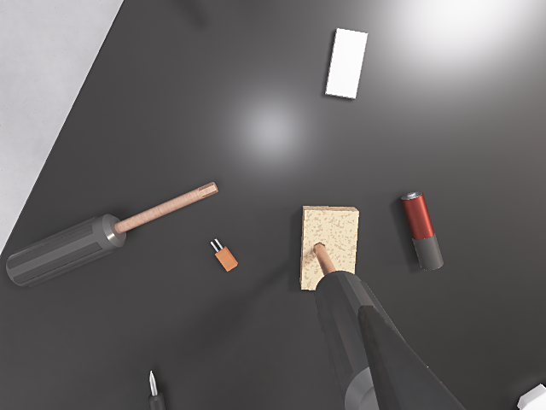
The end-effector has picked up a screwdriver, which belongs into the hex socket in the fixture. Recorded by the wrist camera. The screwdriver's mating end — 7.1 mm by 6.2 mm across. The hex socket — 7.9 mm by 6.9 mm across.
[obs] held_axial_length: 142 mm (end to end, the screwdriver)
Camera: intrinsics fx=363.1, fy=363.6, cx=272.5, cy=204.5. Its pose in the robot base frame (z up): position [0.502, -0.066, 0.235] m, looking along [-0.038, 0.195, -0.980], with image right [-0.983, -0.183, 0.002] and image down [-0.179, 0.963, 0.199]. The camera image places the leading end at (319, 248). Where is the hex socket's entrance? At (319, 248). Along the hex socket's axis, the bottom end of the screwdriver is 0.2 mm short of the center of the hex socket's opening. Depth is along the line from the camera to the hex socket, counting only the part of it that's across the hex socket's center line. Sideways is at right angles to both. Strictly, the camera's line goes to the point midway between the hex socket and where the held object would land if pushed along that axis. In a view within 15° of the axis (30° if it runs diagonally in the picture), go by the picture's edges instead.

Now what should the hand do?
It's lined up and straight, so guide it straight in.

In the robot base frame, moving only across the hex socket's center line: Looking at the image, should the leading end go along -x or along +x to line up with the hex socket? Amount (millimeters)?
0.0 mm

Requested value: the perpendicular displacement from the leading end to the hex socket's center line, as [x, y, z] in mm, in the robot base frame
[0.0, 0.0, 0.0]

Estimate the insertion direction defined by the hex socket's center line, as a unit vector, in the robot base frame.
[0.00, 0.00, -1.00]

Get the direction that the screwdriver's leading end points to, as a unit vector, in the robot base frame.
[0.00, 0.03, -1.00]
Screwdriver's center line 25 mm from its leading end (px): (324, 261)
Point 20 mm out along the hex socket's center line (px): (323, 259)
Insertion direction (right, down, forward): [0.00, -0.20, 0.98]
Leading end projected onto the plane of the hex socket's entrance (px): (319, 248)
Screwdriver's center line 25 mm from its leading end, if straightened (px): (324, 262)
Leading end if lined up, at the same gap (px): (319, 248)
